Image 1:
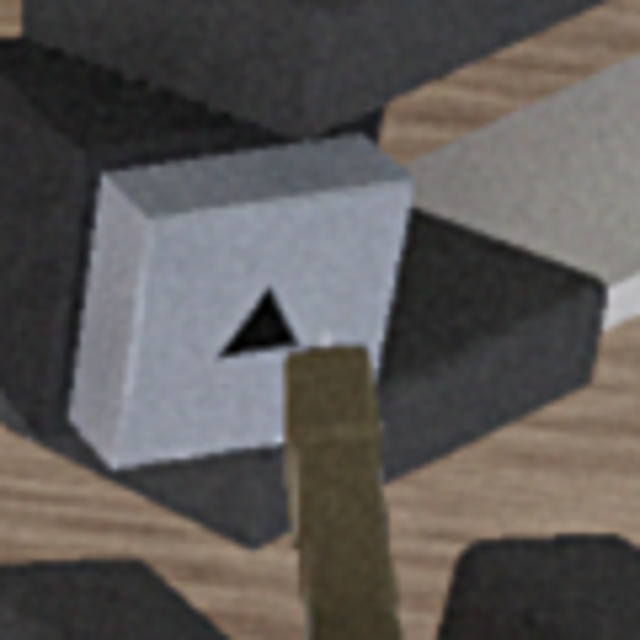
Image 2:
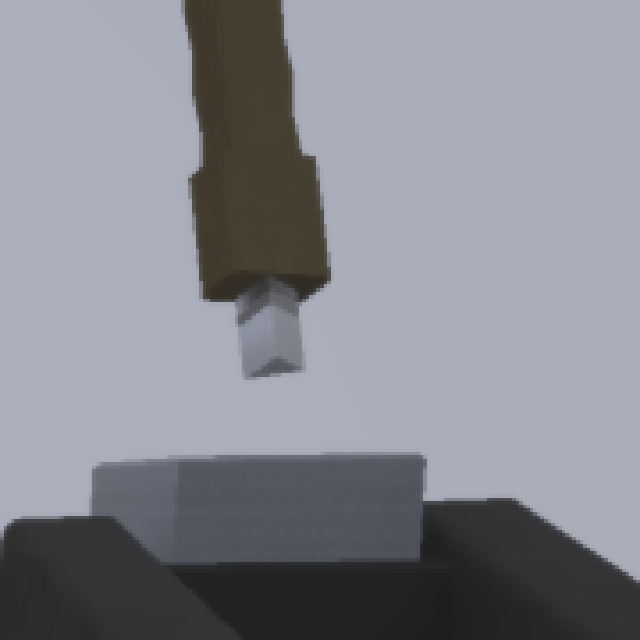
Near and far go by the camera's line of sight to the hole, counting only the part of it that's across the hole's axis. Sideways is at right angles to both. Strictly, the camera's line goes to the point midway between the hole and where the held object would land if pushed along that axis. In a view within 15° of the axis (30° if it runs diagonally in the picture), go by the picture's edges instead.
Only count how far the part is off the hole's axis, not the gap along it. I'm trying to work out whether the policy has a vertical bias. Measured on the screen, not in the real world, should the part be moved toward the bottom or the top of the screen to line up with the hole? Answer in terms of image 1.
Bottom
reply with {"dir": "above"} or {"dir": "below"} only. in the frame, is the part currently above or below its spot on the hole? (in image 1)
{"dir": "above"}
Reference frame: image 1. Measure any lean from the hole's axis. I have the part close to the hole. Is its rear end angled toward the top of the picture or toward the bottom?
Bottom
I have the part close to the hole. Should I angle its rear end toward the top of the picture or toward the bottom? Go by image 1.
Top
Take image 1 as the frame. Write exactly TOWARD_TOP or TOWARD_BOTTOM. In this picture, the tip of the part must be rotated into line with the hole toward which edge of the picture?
TOWARD_BOTTOM
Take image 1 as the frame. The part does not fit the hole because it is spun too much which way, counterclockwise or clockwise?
counterclockwise
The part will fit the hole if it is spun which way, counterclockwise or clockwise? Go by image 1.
clockwise
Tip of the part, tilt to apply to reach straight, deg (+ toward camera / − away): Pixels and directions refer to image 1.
15°
